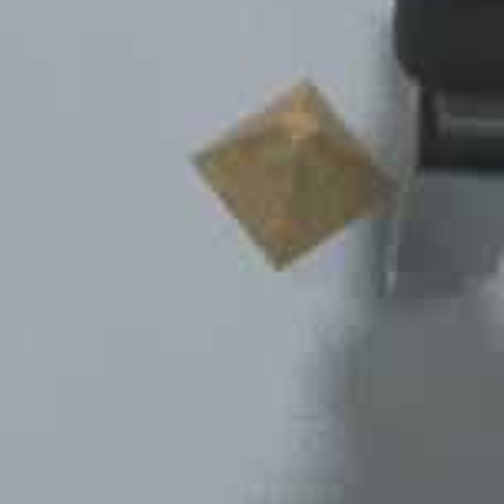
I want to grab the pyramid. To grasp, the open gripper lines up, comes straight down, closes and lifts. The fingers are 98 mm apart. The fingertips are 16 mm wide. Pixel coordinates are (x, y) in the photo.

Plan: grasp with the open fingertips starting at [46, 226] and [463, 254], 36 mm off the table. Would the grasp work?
No
